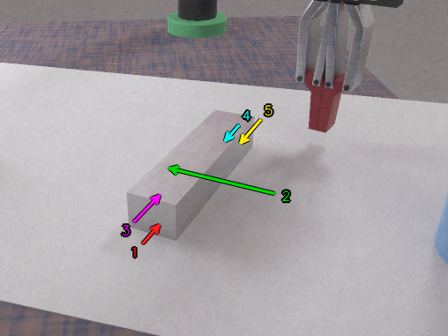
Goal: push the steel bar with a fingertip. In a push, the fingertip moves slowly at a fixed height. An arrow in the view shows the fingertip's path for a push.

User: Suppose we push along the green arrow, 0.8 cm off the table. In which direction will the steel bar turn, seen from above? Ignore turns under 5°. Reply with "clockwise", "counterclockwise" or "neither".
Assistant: clockwise
